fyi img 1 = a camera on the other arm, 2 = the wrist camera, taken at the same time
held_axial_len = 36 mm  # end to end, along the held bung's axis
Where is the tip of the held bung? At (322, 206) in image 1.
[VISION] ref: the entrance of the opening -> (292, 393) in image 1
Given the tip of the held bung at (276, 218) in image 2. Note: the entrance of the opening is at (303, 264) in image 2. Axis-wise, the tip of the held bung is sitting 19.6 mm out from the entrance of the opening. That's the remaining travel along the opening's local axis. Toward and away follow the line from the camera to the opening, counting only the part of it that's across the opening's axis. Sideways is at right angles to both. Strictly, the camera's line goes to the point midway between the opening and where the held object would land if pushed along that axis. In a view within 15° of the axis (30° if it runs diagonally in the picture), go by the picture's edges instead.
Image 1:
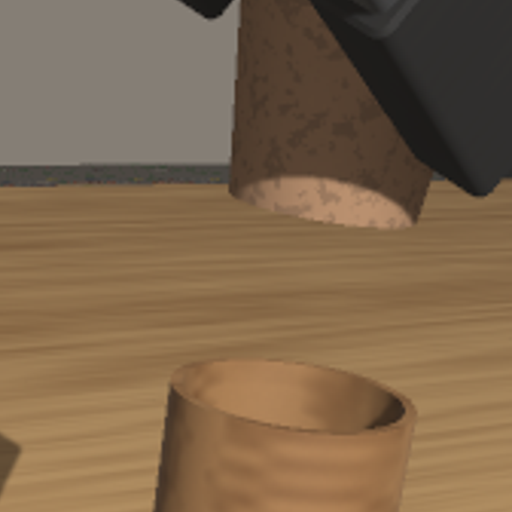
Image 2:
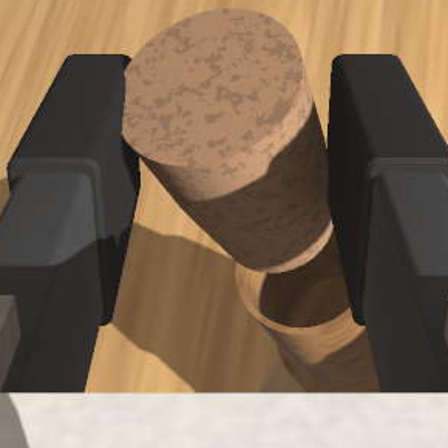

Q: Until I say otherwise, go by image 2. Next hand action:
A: It's lined up and straight, so guide it straight in.
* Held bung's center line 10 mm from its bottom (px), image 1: (341, 104)
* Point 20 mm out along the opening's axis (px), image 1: (323, 202)
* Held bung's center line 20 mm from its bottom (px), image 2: (242, 151)
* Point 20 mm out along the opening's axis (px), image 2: (275, 217)
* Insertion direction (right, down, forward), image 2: [0.30, 0.52, 0.80]
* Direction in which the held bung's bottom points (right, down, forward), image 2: [0.29, 0.56, 0.78]
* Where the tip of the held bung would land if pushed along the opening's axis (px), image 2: (303, 264)
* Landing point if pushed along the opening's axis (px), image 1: (292, 393)
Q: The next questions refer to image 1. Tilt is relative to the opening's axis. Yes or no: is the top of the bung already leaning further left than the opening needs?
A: no
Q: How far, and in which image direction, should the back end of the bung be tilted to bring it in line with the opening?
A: 2° to the left
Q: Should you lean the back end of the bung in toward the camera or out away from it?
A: toward
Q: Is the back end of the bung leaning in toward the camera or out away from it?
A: away
